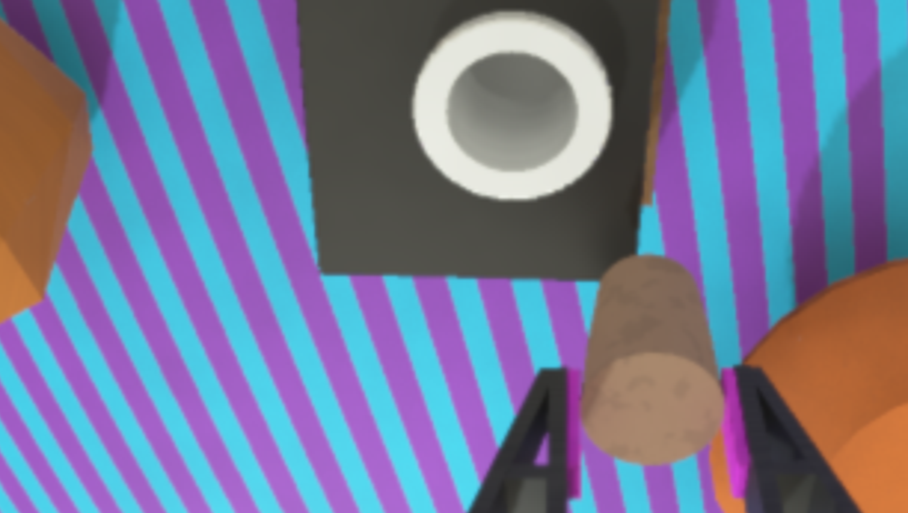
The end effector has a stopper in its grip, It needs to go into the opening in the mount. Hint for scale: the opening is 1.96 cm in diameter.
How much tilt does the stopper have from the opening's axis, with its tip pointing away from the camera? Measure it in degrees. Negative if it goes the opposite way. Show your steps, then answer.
If it were straight, the stopper would be seen about 33° from end-on
It's seen about 33° from end-on
Its tail end leans 33 - 33 = 0°
So: 0

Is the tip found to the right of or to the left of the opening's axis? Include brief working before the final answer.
Tip at (647, 297), opening at (511, 113)
Gap along the axis ≈ 3.1 mm
Pushed straight in, it lands at (646, 287)
Its miss has a component of 133.5 px to the right
Scale that way ≈ 6.51 px/mm
Offset = 133.5 / 6.51 = 20.5 mm
So: Right

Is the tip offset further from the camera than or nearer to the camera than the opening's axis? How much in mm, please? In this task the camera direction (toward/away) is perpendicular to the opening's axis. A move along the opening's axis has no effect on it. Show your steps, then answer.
Tip at (647, 297), opening at (511, 113)
Gap along the axis ≈ 3.1 mm
Pushed straight in, it lands at (646, 287)
Its miss has a component of 176.1 px further from the camera
Scale that way ≈ 5.72 px/mm
Offset = 176.1 / 5.72 = 30.8 mm
So: 30.8 mm further

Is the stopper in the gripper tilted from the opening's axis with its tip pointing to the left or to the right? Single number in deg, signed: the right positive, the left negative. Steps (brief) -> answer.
Tip at (647, 297)
20 mm back along its center line: (650, 373)
If it were straight, that would be at (655, 373)
The difference has a component of 4.8 px to the left
At about 6.93 px/mm, that's 4.8 / 6.93 = 0.7 mm
Its tail end leans asin(0.7 / 20) = 2° that way, so its tip points to the right
So: 2
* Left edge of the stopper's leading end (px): (596, 297)
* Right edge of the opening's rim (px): (578, 112)
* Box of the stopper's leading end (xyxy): [596, 254, 698, 339]
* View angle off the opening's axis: 23 deg
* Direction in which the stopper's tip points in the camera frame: [0.00, -0.62, 0.78]
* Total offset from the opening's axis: 37.0 mm
